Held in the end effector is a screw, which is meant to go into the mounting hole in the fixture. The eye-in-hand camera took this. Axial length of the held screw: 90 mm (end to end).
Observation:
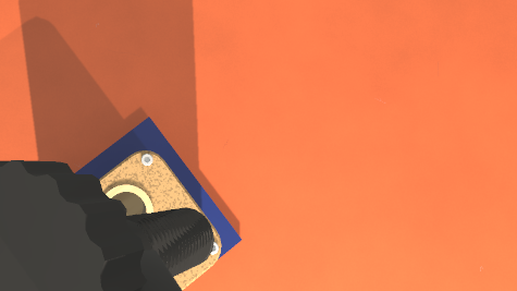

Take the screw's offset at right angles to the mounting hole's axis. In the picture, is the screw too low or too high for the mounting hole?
It's too low in the picture.
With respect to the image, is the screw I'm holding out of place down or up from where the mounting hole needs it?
down
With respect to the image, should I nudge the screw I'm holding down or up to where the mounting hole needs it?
up
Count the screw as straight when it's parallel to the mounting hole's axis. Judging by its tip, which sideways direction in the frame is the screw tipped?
Right
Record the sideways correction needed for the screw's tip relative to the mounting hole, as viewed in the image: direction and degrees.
Left, 24°
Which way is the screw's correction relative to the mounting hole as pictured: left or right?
Left
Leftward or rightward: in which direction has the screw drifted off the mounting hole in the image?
Rightward
